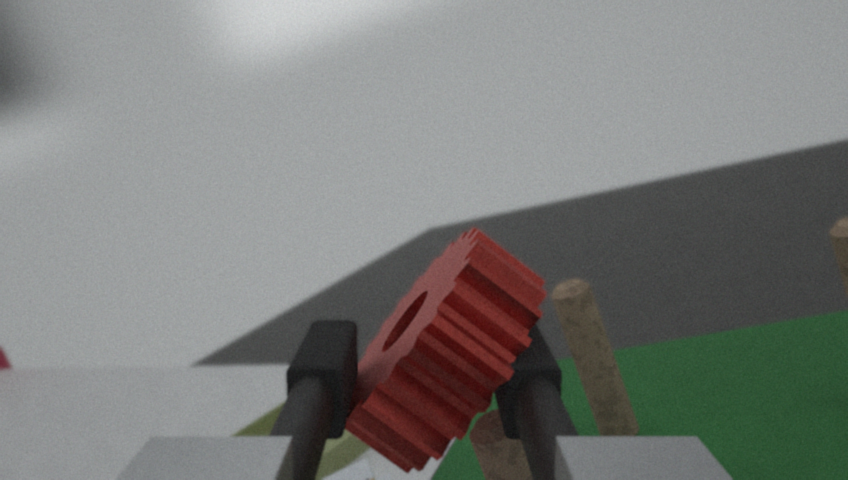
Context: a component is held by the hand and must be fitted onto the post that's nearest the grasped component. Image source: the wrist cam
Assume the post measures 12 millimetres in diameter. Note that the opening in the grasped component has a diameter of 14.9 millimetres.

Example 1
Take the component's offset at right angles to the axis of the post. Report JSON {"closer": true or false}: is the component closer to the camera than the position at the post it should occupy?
{"closer": true}
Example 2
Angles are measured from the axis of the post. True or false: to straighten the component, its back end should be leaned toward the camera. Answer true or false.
true
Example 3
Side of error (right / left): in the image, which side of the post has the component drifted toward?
Left
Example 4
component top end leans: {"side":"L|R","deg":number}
{"side":"L","deg":31}
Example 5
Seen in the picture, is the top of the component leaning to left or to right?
left
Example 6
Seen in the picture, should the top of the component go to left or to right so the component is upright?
right
